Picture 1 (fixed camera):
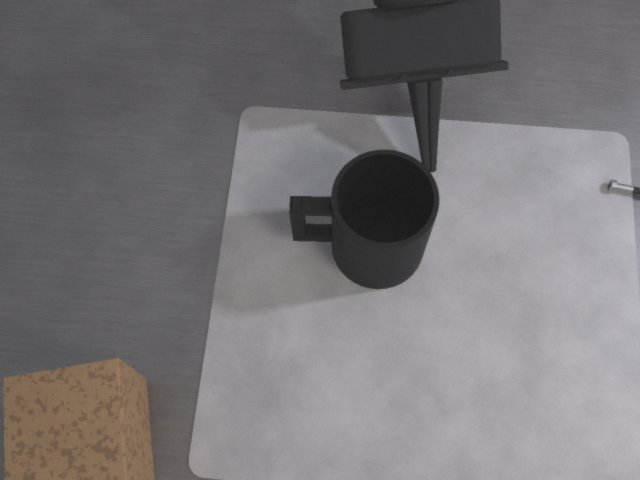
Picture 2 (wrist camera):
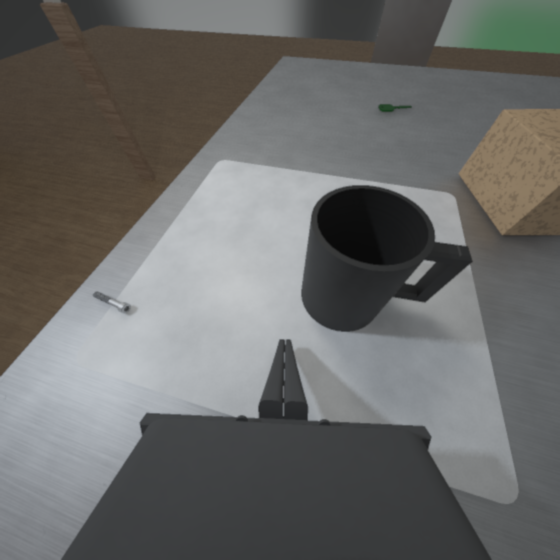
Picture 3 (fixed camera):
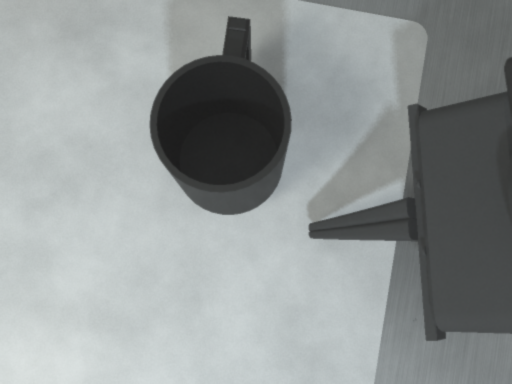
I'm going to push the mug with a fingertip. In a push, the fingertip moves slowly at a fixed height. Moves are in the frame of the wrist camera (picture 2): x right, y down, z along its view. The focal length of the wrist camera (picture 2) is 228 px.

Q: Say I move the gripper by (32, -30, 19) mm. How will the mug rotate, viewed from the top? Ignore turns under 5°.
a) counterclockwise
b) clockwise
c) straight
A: b

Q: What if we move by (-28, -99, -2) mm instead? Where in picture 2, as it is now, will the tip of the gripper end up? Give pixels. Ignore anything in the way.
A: (246, 207)

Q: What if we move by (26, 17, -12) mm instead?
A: (322, 371)

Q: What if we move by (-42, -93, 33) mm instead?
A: (236, 227)

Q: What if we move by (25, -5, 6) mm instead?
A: (317, 333)
